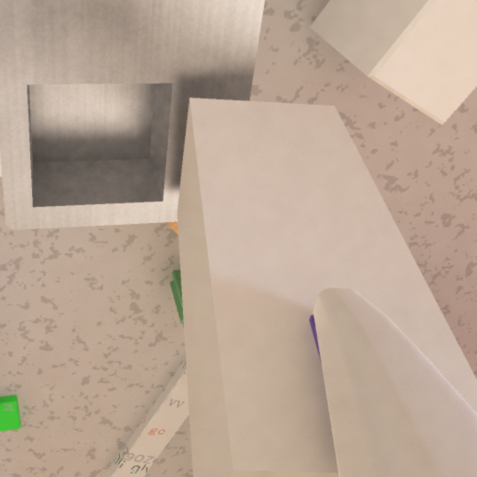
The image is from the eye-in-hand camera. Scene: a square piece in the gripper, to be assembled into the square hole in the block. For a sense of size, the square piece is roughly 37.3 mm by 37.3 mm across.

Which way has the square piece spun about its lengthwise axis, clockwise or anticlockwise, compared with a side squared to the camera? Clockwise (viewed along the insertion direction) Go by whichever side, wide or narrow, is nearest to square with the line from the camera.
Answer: Clockwise
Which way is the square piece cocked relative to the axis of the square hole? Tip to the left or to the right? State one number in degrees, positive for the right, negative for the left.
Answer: 10
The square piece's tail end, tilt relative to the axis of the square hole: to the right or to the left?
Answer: Left
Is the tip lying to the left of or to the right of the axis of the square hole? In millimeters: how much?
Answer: Right, 37 mm
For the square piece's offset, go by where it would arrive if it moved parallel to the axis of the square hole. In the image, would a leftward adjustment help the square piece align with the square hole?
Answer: Yes
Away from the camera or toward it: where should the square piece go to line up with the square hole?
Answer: Toward it
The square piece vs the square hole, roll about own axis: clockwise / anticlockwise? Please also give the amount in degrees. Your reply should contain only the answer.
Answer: 0 degrees
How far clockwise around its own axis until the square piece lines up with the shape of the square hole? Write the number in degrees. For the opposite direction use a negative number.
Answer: 0
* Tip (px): (251, 162)
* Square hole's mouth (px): (100, 147)
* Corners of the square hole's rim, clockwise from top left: (26, 84), (172, 83), (163, 201), (32, 207)
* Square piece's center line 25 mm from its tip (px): (265, 221)
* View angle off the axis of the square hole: 30 degrees
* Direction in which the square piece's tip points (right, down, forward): [-0.01, -0.56, 0.83]
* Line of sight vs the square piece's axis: 35 degrees
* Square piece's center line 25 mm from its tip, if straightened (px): (282, 216)
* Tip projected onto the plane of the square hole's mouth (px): (241, 145)
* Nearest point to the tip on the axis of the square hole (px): (103, 165)
